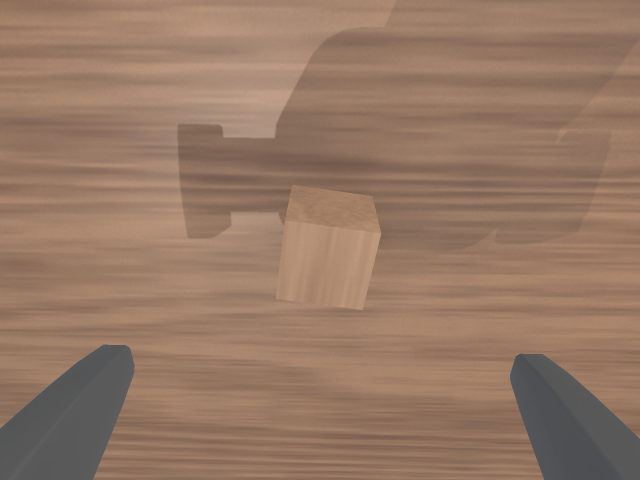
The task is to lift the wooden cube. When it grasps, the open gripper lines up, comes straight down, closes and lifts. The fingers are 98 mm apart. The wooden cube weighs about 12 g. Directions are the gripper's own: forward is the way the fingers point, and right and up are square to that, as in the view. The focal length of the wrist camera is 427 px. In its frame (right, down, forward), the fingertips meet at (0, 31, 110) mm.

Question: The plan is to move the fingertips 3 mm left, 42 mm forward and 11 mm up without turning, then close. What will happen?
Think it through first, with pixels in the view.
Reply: Open fingertips: (168, 241) and (463, 247)
Their height above the table: 8 mm
Way in: clear.
The fingers overlap it by 18 mm from their tips.
Width at the pads: 28 mm
Once gripped, the pads press on it head-on.
Weight: about 12 g
Center of mass: (326, 245), 3 mm horizontally from the middle of where it's gripped
The pads can hold that.
Answer: It's held firmly, and lifts cleanly.

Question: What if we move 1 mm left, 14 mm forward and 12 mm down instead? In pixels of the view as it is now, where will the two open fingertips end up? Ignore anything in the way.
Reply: (155, 354) and (482, 361)

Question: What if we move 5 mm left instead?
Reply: (115, 356) and (495, 365)

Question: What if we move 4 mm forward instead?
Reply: (137, 347) and (506, 355)

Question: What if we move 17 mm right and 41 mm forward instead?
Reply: (231, 271) and (517, 277)
